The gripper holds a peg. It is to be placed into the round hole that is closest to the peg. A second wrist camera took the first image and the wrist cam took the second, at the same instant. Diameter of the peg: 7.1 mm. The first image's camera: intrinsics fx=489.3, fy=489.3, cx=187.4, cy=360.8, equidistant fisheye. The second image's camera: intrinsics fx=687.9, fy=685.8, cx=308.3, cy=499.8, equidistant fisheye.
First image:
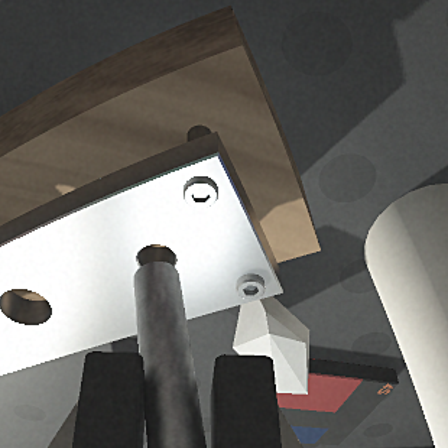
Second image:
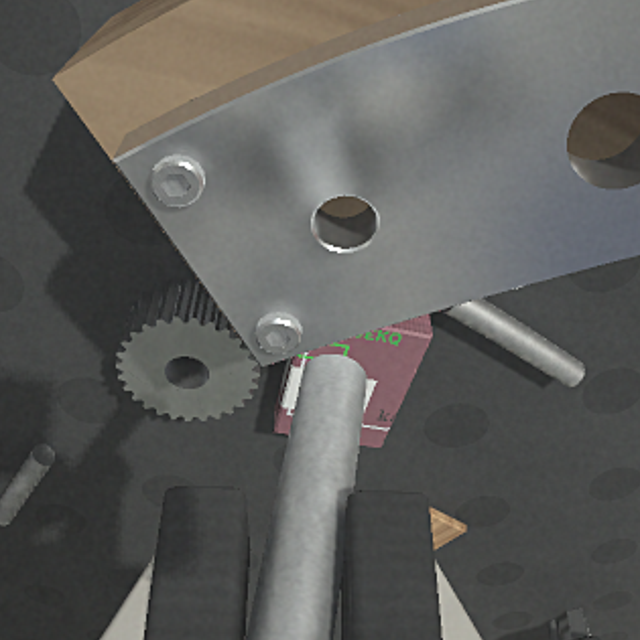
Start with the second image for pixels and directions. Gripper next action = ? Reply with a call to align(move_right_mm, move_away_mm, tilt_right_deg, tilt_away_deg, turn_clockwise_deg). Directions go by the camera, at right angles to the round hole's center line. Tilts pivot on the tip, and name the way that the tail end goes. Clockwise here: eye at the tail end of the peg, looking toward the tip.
align(1.9, -10.2, 8, 1, 0)
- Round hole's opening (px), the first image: [156, 259]
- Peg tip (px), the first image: [156, 278]
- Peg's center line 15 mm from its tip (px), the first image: [165, 357]
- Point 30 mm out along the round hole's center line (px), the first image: [147, 395]
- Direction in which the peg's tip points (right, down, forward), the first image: [-0.12, -0.82, 0.56]
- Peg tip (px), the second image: [334, 378]
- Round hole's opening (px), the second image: [345, 224]
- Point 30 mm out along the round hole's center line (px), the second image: [356, 414]
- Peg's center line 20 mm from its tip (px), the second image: [308, 530]
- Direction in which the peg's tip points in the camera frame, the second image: [0.14, -0.80, 0.58]
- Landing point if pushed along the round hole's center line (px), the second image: [332, 293]
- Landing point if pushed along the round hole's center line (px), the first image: [161, 217]
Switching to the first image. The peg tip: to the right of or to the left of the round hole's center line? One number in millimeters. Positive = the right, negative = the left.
0.2
